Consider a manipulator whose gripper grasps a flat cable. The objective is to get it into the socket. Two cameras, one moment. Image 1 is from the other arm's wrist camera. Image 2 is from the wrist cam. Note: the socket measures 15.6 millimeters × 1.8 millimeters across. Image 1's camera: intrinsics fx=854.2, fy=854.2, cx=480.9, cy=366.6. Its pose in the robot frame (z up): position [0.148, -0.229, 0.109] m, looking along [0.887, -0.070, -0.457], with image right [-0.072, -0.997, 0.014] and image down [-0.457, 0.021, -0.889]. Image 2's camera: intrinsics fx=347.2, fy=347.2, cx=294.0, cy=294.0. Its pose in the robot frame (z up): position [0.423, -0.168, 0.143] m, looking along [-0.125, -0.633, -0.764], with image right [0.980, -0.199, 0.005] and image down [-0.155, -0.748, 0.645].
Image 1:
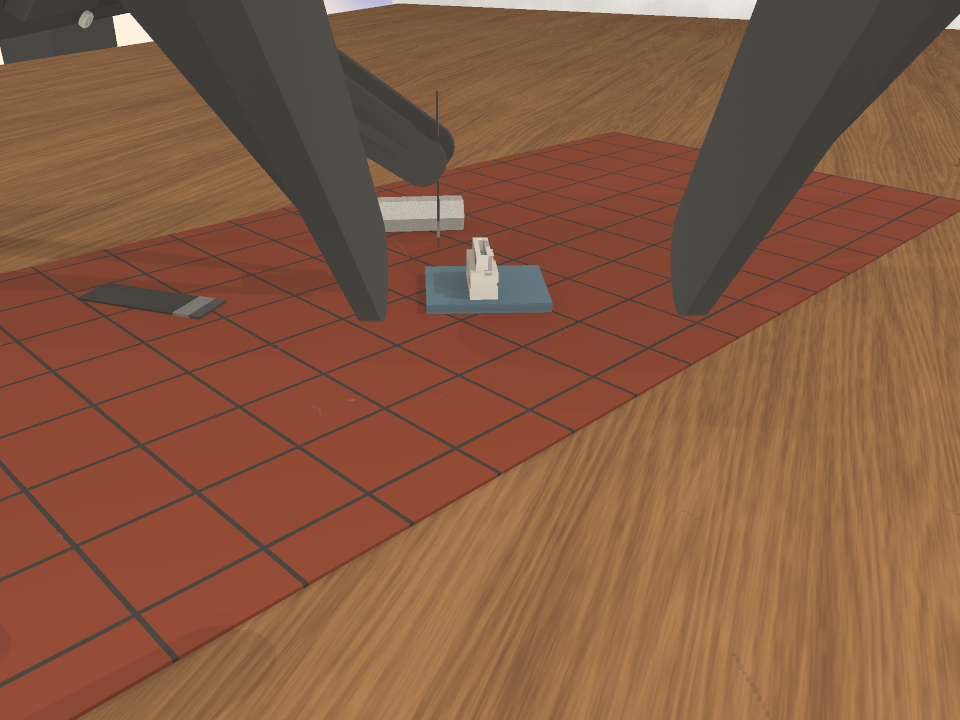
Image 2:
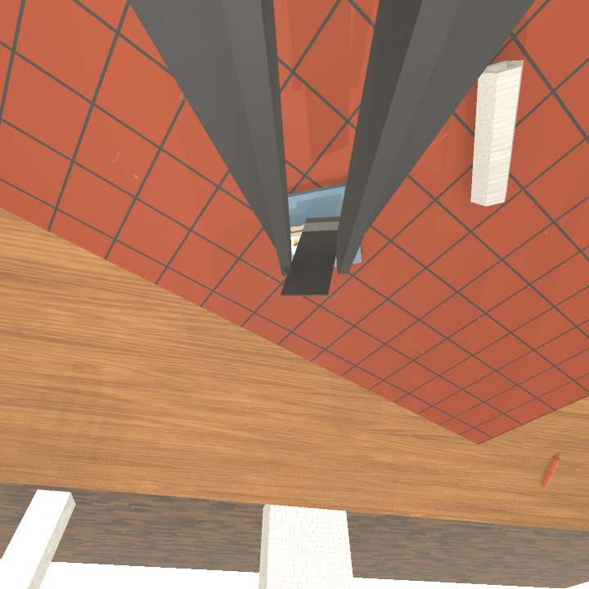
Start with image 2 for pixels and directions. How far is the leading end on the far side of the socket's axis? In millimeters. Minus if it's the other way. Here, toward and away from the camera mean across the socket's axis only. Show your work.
Image 2: leading end at x=324, y=218, socket at x=316, y=247
Image 1: leading end at x=438, y=236, socket at x=482, y=246
Let g be the gap along the axis, d the offset away from image 2's camera, and s the offset to the right in image 2
s ≈ 4.9 mm
In image 2 it looks -11.4 mm out along the axis: 0.54 g + 0.84 d - 0.03 s = -11.4
In image 1 it looks 3.1 mm out along the axis: 0.94 g + 0.01 d + 0.33 s = 3.1
Solving: g = 1.7 mm, d = -14.5 mm
=> -14.5

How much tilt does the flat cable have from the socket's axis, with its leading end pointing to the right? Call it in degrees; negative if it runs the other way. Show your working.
Leading end at x=324, y=218
30 mm back along its center line: x=312, y=262
If it were straight, that would be at x=331, y=261
The difference has a component of 18.5 px to the left
At about 2.98 px/mm, that's 18.5 / 2.98 = 6.2 mm
Its rear end leans asin(6.2 / 30) = 12° that way, so its leading end points to the right
=> 12

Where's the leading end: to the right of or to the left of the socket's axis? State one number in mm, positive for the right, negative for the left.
4.9

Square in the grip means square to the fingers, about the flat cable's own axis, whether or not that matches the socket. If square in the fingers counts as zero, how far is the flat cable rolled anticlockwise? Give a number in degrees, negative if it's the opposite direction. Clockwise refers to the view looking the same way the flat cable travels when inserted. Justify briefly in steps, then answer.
Across its leading end, its midline runs from x=306, y=219 to x=343, y=217
Square in the fingers, that would run from x=306, y=216 to x=343, y=219
So it's rolled about 8° anticlockwise
=> 8
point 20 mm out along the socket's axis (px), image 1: x=482, y=186
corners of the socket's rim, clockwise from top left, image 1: x=477, y=238, x=483, y=238, x=486, y=254, x=481, y=254
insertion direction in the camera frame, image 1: [-0.01, 0.89, 0.46]
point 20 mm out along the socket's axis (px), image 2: x=319, y=275
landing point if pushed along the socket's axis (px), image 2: x=324, y=216
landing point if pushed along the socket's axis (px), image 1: x=438, y=241

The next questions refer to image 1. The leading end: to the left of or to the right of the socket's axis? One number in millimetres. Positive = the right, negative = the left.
-14.5

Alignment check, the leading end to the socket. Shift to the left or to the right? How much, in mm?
right, 14.5 mm
